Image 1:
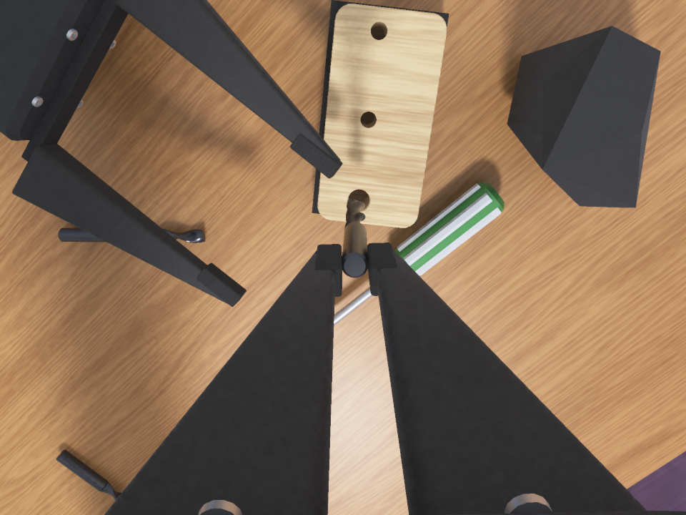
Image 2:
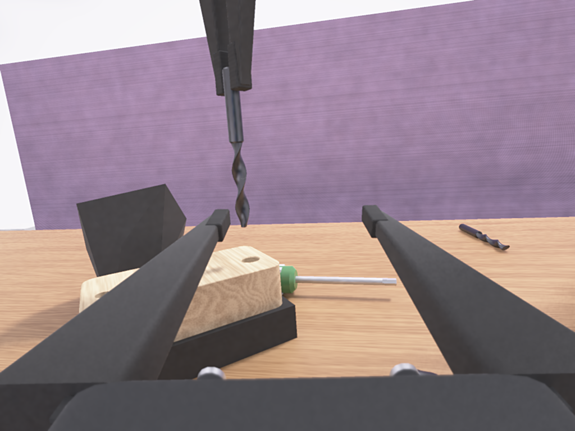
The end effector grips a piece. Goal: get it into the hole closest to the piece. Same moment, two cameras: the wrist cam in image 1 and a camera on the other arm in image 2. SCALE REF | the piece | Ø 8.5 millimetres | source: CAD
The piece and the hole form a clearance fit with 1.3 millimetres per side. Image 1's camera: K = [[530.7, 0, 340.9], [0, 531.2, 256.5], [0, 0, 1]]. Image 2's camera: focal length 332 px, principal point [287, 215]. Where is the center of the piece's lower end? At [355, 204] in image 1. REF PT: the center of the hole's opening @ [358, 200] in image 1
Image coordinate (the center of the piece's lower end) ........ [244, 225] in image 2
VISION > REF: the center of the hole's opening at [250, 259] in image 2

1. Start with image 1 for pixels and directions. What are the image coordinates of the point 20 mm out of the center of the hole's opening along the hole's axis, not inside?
[359, 209]
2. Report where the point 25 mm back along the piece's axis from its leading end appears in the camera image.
[355, 217]
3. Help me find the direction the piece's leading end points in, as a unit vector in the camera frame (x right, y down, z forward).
[0.03, -0.32, 0.95]
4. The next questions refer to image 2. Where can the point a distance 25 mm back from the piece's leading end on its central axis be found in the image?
[240, 184]
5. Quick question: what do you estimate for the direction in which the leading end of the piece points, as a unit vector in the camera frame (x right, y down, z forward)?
[0.06, 0.98, 0.21]
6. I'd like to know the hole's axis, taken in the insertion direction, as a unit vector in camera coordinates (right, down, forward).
[0.07, 0.98, 0.20]
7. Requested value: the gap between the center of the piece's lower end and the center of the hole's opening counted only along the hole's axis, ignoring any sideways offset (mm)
22
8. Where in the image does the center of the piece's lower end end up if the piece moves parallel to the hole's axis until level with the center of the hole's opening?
[247, 261]
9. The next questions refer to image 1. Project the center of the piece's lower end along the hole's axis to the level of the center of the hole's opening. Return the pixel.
[355, 194]
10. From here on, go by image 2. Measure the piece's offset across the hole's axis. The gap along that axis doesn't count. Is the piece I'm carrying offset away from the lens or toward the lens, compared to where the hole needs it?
It's offset toward the lens.
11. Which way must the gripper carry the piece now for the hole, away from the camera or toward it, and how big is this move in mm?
Away from the camera, 3 mm.
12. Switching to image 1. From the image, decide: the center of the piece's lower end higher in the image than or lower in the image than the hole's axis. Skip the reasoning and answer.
Higher
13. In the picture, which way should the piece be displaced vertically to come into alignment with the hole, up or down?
Down
